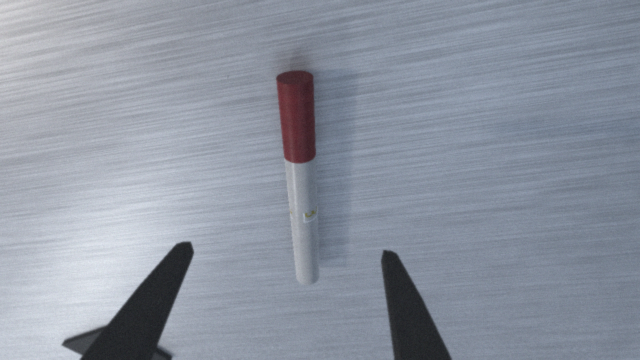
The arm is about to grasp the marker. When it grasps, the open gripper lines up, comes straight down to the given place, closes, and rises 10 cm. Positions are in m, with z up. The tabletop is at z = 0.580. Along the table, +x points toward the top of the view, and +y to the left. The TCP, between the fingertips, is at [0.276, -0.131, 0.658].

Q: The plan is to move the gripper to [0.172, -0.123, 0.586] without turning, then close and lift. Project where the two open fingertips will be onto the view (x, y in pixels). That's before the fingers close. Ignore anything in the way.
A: [250, 266] and [340, 270]

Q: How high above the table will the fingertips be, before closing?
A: 0.006 m

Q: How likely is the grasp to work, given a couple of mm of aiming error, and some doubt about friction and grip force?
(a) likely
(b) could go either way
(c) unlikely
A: a

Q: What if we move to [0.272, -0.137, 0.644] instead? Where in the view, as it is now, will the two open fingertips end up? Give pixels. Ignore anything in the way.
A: [224, 225] and [393, 232]

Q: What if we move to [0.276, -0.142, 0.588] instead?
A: [263, 136] and [389, 142]

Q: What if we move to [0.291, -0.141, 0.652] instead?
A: [221, 200] and [419, 209]

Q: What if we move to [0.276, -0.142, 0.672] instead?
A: [216, 284] and [427, 293]
